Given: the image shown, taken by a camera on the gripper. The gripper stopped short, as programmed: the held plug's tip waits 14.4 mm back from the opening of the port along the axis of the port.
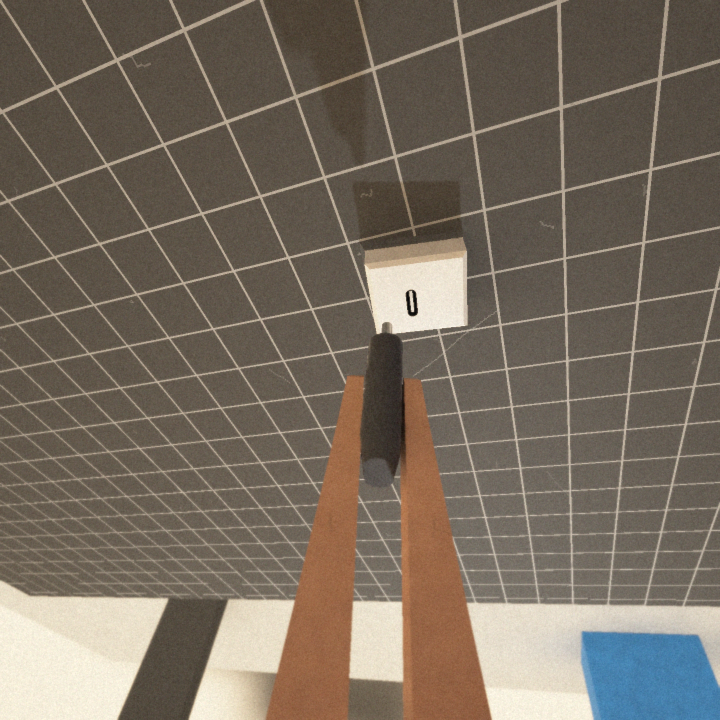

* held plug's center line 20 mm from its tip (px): (383, 396)
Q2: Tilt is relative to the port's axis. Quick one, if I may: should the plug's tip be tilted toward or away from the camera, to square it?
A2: Away
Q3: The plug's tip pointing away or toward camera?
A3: toward
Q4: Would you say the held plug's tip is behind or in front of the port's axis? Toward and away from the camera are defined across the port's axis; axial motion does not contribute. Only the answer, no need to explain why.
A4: in front
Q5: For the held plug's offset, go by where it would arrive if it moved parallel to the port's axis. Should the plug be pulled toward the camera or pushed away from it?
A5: pushed
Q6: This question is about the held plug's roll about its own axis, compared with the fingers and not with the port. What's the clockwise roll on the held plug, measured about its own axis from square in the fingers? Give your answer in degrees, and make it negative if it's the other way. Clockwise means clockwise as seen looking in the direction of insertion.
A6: -4
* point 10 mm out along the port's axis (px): (413, 325)
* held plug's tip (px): (387, 334)
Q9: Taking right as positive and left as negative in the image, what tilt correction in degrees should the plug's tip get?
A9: -3°
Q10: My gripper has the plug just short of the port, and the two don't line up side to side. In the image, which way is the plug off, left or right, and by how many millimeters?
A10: Left, 6.7 mm
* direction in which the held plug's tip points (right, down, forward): [0.08, -0.70, 0.71]
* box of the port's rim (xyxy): [405, 289, 418, 316]
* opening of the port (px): (411, 303)
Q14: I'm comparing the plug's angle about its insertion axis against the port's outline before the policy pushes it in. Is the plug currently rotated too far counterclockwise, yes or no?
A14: No.
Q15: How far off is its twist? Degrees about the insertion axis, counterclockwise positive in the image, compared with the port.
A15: -7
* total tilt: 5 degrees
